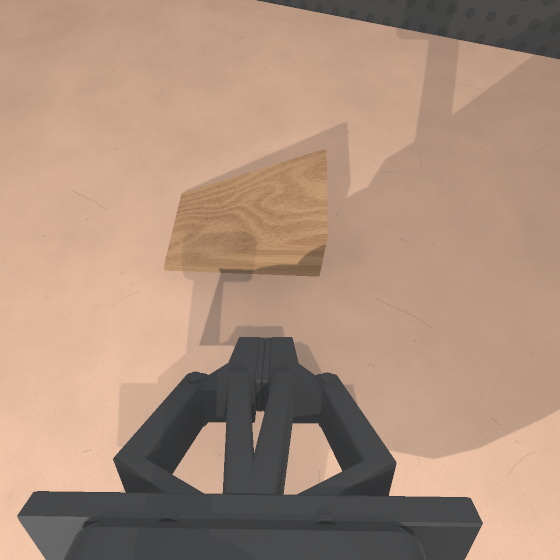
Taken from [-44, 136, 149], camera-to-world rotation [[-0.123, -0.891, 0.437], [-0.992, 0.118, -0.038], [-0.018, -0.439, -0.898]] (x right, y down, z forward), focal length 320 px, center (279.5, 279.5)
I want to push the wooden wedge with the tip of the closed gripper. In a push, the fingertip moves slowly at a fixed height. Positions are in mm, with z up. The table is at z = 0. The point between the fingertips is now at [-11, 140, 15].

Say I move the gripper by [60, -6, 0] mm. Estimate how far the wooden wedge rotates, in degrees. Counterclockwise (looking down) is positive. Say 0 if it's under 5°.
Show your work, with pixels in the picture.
The push goes from [266, 351] to [265, 232].
In the picture, it goes mostly up.
The center of mass is at [265, 220].
The push's line passes through the center of mass.
Pushing up, through the center of mass, slides it with almost no turn.
Answer: 0

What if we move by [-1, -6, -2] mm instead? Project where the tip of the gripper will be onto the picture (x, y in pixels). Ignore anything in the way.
[280, 352]
